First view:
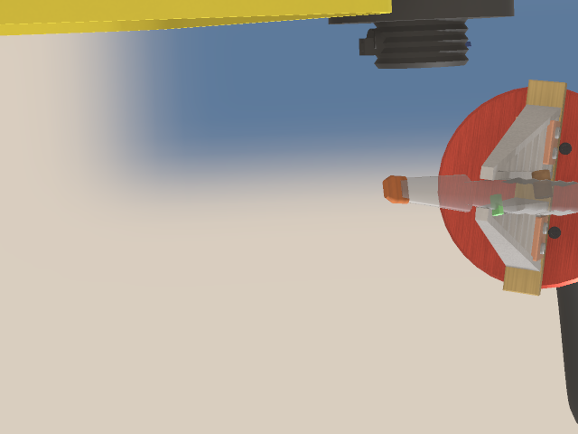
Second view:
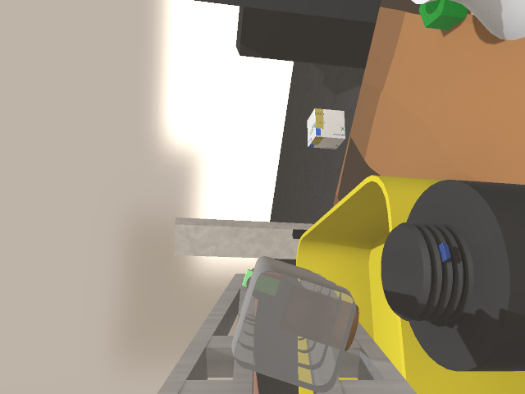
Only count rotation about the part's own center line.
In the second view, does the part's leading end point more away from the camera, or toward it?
away
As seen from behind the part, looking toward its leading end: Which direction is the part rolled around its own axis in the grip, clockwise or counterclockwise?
clockwise
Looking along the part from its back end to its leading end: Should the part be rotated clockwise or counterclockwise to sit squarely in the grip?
counterclockwise
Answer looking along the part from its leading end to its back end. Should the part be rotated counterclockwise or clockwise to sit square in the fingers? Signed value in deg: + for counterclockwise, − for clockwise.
-18
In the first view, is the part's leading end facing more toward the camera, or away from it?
toward
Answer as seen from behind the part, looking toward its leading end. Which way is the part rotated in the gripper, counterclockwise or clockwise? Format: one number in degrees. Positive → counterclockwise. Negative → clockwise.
-18
